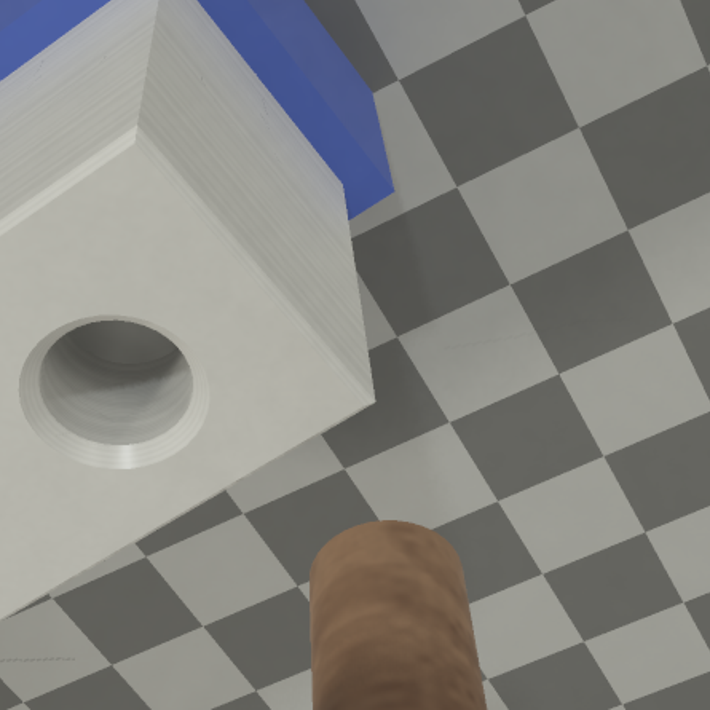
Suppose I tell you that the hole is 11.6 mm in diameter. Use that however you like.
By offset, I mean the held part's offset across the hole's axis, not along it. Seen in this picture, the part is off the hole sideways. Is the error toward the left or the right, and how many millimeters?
Toward the right, 20 mm
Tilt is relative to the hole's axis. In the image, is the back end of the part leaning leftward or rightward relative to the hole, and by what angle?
Leftward, 1.5°
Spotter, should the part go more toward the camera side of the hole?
Yes
